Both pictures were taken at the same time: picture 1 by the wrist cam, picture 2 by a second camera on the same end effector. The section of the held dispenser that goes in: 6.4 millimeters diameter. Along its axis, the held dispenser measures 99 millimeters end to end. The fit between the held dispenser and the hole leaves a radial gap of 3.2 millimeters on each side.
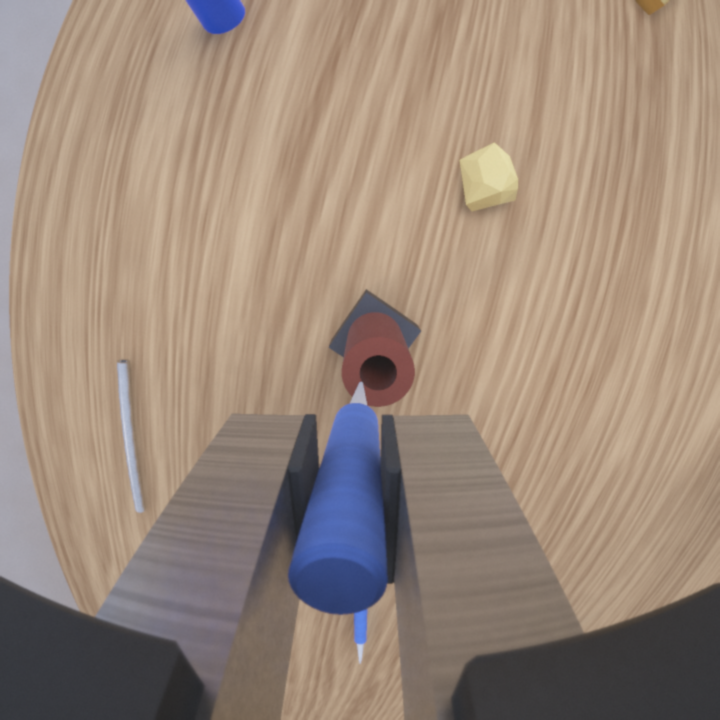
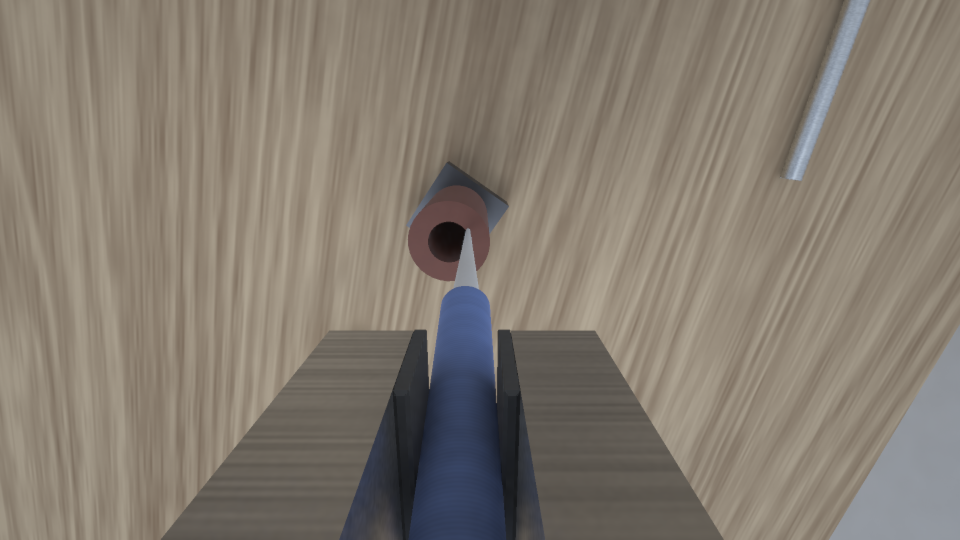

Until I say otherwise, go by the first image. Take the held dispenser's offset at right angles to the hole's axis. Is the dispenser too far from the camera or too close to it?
Too far from the camera, by 3.5 mm.

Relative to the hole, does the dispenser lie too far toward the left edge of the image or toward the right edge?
It lies too far toward the left edge.

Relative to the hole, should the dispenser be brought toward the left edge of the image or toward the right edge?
It should be brought toward the right edge.

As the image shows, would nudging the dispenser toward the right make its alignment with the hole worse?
No

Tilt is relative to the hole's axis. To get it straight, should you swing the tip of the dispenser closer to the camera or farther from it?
closer

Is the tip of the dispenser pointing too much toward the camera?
No
